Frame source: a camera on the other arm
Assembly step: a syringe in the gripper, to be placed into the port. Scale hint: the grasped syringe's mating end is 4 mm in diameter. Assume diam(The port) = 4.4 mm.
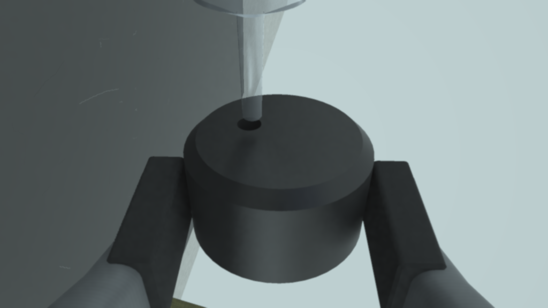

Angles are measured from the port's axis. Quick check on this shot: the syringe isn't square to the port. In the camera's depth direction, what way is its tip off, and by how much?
Away from the camera, 3°
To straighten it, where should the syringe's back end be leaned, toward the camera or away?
It should be leaned away from the camera.
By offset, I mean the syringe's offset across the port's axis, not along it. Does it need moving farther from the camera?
Yes.
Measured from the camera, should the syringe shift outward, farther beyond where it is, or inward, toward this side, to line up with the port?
Outward
